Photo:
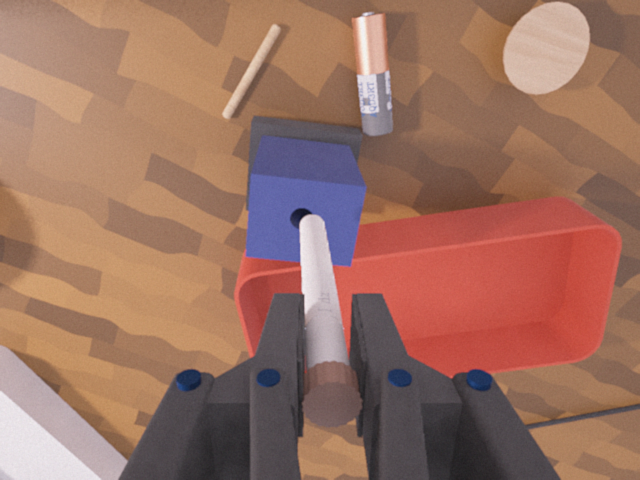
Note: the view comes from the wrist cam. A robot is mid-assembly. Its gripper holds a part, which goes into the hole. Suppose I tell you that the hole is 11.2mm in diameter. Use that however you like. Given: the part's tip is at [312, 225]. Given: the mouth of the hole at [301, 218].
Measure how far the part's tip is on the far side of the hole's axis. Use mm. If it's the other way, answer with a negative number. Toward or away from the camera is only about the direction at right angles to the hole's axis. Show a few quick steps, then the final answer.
Tip at [312, 225], hole at [301, 218]
Gap along the axis ≈ 15.3 mm
Pushed straight in, it lands at [311, 211]
Its miss has a component of 6.6 px to the near side
Scale that way ≈ 1.95 px/mm
Offset = 6.6 / 1.95 = 3.4 mm
Final answer: -3.4
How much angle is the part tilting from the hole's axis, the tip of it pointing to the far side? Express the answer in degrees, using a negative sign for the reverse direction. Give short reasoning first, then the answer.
Tip at [312, 225]
50 mm back along its center line: [318, 281]
If it were straight, that would be at [317, 287]
The difference has a component of 6.2 px to the near side
At about 2.52 px/mm, that's 6.2 / 2.52 = 2.5 mm
Its tail end leans asin(2.5 / 50) = 3° that way, so its tip points to the far side
Final answer: 3
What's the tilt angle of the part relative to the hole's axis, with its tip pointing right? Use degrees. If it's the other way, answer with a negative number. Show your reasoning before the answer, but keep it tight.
Tip at [312, 225]
50 mm back along its center line: [318, 281]
If it were straight, that would be at [317, 287]
The difference has a component of 1.6 px right
At about 2.98 px/mm, that's 1.6 / 2.98 = 0.5 mm
Its tail end leans asin(0.5 / 50) = 1° that way, so its tip points left
Final answer: -1
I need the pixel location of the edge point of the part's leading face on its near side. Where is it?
[311, 215]
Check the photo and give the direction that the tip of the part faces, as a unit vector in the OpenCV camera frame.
[-0.05, -0.41, 0.91]
